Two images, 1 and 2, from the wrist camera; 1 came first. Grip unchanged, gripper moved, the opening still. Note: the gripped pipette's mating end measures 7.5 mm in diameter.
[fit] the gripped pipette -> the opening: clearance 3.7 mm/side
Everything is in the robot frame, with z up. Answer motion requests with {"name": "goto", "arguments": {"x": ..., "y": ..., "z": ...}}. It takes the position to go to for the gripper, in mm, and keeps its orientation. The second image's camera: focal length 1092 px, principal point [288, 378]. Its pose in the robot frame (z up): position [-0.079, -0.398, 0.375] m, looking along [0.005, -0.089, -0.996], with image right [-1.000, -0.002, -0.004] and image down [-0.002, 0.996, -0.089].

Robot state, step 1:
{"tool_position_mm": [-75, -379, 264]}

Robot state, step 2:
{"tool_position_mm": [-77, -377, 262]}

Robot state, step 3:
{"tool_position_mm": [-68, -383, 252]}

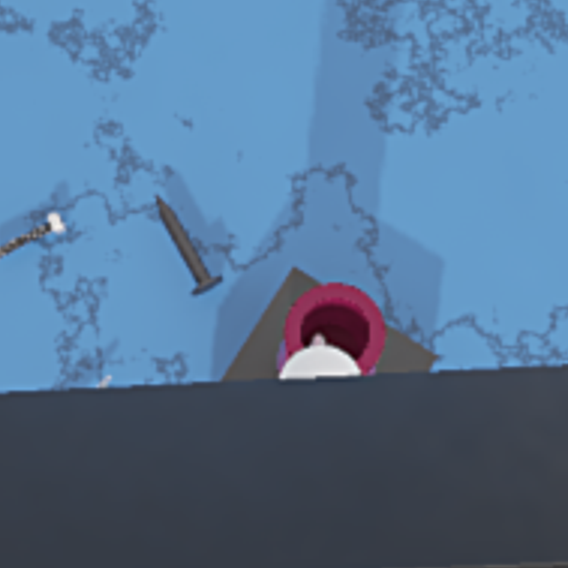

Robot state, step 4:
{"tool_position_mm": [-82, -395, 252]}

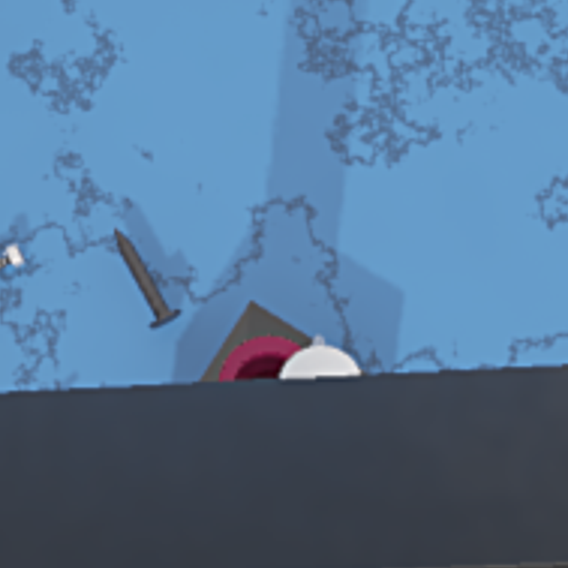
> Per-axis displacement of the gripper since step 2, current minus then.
[-5, -18, -10]
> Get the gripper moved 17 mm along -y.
{"name": "goto", "arguments": {"x": -82, "y": -412, "z": 252}}
